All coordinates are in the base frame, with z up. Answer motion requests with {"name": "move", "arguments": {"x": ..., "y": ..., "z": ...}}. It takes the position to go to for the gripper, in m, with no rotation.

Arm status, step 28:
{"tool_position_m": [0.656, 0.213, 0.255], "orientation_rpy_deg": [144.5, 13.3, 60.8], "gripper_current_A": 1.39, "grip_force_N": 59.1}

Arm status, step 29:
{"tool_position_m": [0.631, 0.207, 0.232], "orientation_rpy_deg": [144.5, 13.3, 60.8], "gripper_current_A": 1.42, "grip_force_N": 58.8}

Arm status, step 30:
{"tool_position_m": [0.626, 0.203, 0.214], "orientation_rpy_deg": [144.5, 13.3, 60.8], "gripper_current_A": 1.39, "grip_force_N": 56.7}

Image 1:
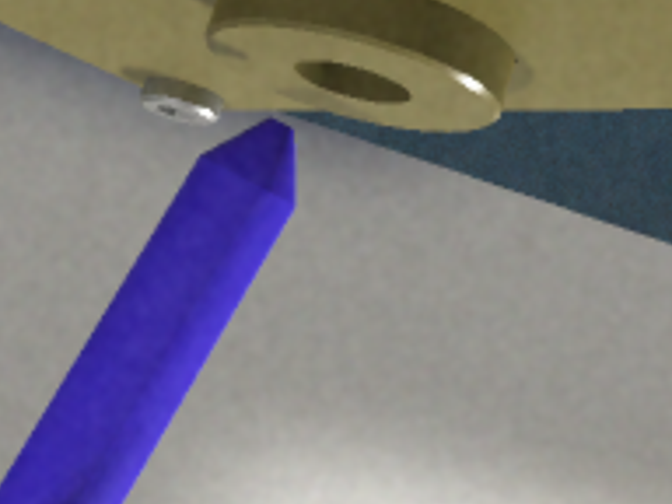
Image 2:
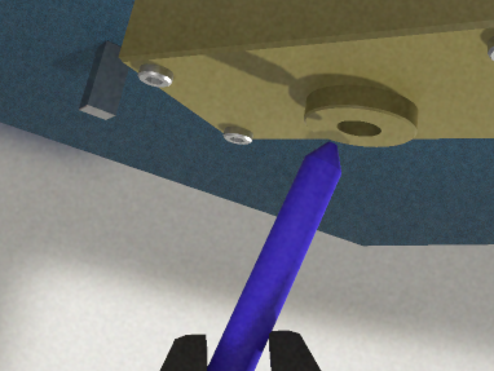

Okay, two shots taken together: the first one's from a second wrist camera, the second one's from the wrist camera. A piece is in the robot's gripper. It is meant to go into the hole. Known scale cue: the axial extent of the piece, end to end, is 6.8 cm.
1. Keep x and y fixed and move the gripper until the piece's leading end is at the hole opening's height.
{"name": "move", "arguments": {"x": 0.626, "y": 0.203, "z": 0.211}}
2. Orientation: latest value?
[144.5, 13.3, 60.8]
